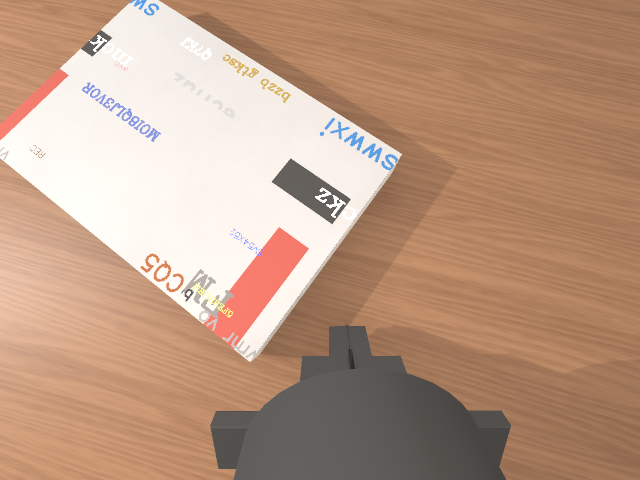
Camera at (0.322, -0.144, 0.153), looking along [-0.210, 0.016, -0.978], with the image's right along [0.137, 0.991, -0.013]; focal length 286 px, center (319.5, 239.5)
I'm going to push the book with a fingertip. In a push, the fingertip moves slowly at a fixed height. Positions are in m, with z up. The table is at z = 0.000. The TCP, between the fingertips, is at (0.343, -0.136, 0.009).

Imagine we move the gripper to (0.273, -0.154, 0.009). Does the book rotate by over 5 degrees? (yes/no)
yes
